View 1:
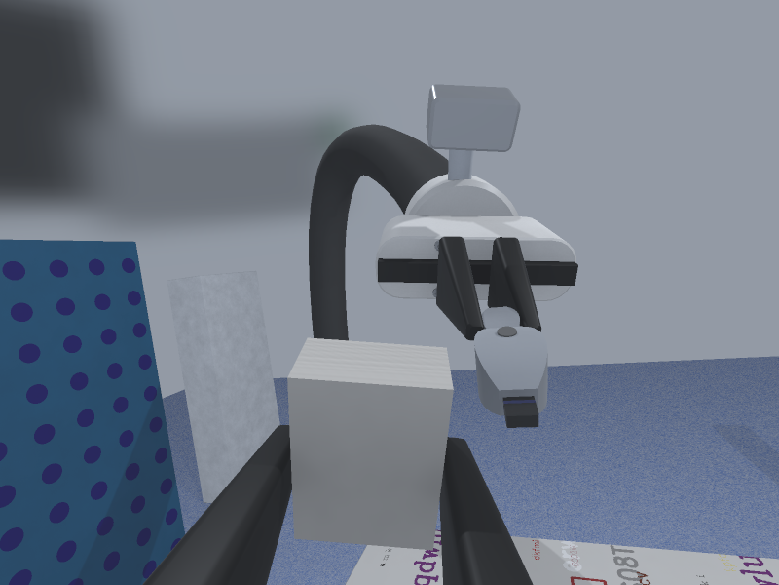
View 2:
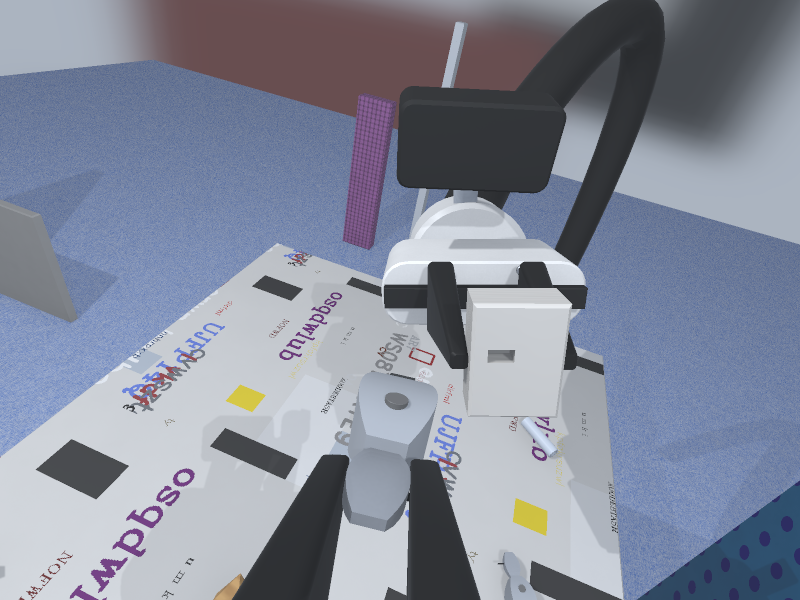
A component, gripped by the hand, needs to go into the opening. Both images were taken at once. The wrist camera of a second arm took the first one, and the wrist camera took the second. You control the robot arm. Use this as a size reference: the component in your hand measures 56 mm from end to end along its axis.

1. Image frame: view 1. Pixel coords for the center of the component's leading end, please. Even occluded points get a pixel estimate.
(522, 421)
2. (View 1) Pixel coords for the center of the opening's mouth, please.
(397, 409)
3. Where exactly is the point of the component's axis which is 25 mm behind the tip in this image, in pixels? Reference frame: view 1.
(509, 360)
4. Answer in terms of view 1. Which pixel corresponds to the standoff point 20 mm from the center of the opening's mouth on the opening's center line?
(399, 362)
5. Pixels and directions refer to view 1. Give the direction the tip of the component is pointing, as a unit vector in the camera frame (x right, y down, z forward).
[-0.12, 0.43, -0.89]
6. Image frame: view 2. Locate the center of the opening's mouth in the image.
(501, 356)
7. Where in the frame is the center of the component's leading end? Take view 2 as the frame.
(401, 380)
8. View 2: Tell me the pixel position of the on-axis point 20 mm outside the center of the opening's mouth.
(515, 391)
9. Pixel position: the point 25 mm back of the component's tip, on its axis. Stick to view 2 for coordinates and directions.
(391, 425)
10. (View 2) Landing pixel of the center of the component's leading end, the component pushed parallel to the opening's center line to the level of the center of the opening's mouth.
(402, 371)
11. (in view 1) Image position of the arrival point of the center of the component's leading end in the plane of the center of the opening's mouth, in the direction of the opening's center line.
(529, 438)
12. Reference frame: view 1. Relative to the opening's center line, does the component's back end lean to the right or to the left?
right
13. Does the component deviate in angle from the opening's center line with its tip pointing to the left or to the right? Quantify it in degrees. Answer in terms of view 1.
5.2° left
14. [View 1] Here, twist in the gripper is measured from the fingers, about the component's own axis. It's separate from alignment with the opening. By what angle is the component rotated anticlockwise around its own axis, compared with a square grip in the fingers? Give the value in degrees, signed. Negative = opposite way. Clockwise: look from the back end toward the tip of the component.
-8.8
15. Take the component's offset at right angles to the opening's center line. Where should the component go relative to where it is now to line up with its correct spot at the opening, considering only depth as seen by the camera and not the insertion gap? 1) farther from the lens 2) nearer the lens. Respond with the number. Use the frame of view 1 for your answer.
2
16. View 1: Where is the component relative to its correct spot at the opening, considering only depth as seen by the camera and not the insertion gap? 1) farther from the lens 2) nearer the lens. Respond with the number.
1
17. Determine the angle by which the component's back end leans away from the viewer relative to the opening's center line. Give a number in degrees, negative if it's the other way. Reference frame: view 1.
-3.8
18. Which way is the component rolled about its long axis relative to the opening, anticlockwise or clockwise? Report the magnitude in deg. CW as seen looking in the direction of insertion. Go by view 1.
11.4° clockwise
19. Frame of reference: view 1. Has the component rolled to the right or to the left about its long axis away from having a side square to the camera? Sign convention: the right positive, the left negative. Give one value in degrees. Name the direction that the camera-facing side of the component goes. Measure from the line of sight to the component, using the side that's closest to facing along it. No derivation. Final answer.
+8.4
